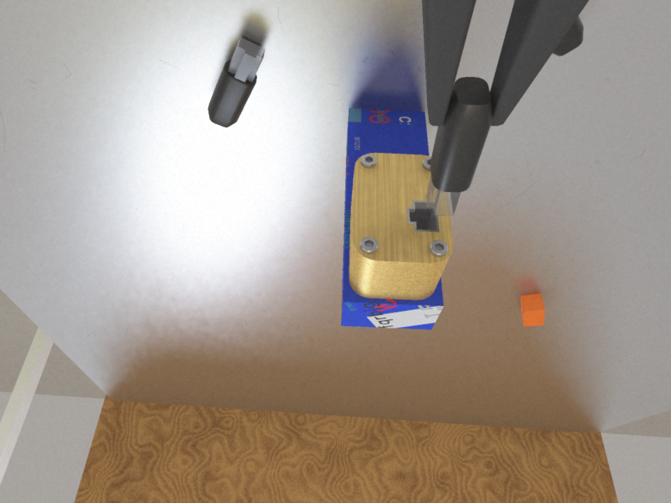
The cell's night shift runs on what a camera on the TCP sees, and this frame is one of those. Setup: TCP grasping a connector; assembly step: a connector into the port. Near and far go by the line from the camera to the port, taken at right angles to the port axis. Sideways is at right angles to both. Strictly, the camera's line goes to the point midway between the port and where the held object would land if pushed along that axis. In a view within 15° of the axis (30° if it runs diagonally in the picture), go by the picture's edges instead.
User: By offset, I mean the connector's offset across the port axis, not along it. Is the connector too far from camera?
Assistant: Yes
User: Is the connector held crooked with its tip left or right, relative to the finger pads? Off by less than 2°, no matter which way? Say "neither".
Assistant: neither
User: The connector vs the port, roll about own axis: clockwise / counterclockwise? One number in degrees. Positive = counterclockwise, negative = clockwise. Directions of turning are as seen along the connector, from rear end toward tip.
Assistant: 1
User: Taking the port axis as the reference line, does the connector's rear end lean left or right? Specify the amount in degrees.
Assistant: left, 3°
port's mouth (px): (425, 215)
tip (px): (442, 202)
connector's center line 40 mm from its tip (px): (466, 114)
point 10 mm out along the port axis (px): (431, 198)
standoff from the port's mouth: 7.3 mm
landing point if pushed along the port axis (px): (437, 215)
